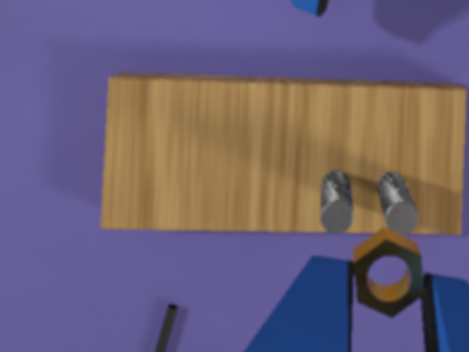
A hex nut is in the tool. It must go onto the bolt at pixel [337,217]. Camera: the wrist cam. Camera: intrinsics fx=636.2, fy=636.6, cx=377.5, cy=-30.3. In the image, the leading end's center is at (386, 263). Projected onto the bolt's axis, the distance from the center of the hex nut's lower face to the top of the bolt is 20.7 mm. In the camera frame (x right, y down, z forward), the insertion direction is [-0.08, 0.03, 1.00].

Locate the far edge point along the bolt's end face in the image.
(339, 234)
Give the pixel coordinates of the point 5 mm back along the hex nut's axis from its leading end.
(388, 274)
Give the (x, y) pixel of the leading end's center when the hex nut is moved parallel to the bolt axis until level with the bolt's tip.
(378, 225)
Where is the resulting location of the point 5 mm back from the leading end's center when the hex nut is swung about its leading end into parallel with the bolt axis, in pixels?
(388, 275)
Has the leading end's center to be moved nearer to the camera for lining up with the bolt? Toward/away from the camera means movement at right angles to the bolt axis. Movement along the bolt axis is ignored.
Yes
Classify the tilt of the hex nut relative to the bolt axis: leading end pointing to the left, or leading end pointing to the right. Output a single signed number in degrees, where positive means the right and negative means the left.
0
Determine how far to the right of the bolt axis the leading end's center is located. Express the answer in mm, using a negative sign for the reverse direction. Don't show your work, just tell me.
9.2
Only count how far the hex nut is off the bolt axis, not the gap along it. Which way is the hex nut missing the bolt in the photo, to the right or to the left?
It's missing it to the right.
